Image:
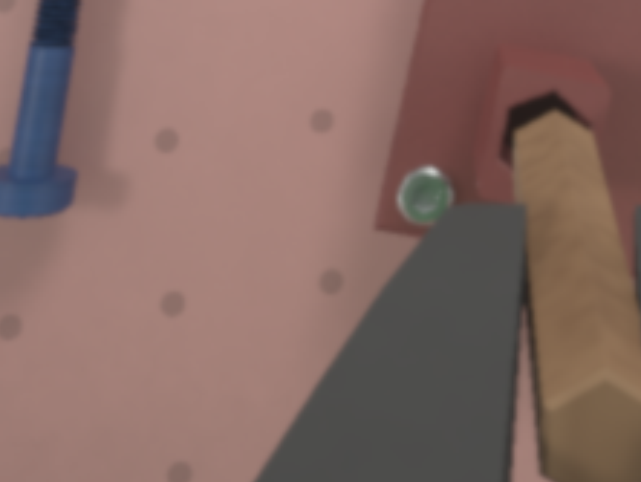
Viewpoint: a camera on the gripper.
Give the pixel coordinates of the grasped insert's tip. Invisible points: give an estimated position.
[552, 153]
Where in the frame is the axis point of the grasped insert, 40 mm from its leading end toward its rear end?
[588, 361]
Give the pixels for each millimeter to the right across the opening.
8.8
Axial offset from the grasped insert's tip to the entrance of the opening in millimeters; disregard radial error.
Unclear when looking along the axis: roughly 0 to 11 mm. A look from the side would help.
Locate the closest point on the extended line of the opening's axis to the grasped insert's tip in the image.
[551, 158]
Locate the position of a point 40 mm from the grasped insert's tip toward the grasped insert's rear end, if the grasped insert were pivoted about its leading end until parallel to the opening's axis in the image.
[596, 272]
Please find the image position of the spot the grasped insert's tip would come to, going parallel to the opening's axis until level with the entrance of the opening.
[546, 136]
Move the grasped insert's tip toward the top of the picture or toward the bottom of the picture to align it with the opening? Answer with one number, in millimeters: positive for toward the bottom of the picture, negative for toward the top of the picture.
0.5
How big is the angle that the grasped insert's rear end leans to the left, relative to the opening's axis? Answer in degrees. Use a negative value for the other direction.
0.8
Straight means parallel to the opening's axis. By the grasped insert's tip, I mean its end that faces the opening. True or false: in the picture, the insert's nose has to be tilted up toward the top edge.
False
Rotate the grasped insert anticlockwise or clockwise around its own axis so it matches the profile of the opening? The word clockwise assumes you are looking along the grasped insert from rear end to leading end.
Clockwise
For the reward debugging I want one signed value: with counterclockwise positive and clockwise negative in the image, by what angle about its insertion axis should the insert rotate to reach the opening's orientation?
-9.6°
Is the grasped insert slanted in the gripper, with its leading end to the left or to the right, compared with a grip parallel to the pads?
Left
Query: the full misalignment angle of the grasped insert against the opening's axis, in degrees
9.2 degrees
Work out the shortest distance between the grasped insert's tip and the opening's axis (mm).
0.5 mm
